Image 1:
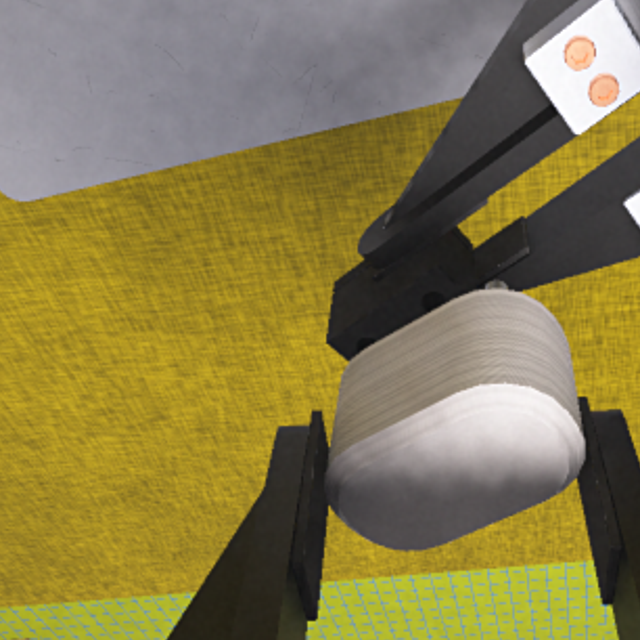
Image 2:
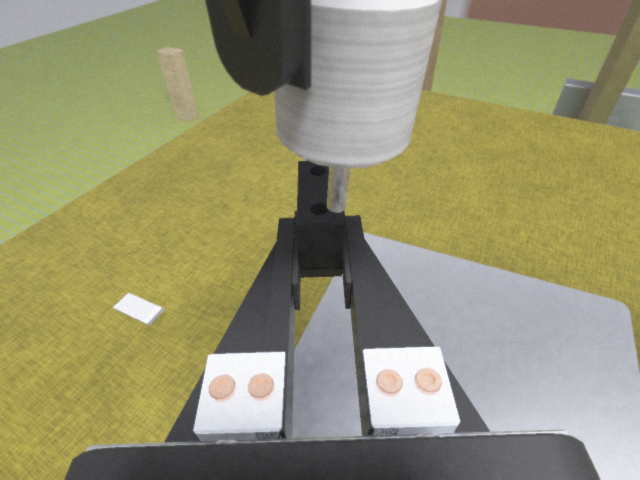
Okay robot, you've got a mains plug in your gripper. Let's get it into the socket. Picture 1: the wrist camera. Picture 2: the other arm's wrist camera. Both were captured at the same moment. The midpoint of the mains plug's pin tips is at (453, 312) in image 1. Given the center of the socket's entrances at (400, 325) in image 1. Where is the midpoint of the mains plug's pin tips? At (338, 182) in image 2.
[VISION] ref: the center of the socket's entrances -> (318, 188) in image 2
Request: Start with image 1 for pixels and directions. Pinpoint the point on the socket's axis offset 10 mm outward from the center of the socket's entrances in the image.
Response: (398, 355)
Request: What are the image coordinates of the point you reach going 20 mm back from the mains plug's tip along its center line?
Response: (452, 378)
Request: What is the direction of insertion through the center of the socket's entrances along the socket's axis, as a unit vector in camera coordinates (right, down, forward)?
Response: [-0.03, -0.75, 0.66]
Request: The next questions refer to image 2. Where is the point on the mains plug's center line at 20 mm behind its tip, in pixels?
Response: (344, 104)
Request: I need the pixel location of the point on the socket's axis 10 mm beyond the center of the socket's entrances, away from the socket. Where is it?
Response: (317, 160)
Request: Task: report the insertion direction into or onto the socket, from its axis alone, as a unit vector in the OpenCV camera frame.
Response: [0.02, 0.71, 0.70]
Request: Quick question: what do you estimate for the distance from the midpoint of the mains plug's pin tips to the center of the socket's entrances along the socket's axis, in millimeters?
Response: 15.7
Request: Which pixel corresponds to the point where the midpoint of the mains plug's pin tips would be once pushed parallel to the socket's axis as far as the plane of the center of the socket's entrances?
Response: (337, 228)
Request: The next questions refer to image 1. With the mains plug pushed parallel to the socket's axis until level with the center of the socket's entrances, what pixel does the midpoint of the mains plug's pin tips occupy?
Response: (451, 264)
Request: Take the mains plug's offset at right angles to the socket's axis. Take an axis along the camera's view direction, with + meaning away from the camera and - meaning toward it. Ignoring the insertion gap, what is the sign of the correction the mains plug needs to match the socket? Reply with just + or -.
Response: +
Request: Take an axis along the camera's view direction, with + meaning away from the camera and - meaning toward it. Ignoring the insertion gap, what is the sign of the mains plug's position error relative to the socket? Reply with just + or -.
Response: -
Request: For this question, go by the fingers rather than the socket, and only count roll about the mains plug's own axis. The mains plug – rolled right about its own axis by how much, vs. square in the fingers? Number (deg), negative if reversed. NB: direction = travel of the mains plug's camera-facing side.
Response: -31
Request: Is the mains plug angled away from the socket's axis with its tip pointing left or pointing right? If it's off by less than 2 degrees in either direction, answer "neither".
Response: neither
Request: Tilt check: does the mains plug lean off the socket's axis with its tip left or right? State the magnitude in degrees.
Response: 1 degree right
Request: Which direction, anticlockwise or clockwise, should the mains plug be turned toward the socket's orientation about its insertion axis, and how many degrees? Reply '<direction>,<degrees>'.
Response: anticlockwise,6
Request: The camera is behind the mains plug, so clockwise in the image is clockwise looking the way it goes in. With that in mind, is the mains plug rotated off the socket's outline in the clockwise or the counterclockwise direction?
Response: It's rotated off in the clockwise direction.
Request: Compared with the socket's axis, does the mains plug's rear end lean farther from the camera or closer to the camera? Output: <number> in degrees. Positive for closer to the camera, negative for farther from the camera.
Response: 3
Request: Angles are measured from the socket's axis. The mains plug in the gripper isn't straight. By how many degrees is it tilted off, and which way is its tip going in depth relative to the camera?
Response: 3°, tip away from the camera
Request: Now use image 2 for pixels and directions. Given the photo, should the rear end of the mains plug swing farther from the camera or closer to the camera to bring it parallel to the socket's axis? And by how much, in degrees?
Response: 1 degree farther
